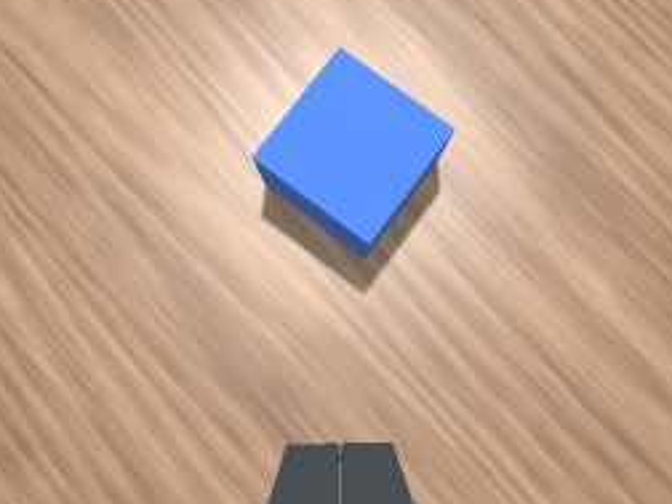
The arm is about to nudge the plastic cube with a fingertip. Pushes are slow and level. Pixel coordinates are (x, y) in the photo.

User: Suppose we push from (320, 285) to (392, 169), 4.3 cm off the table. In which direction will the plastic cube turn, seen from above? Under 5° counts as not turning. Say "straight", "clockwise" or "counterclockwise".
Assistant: counterclockwise
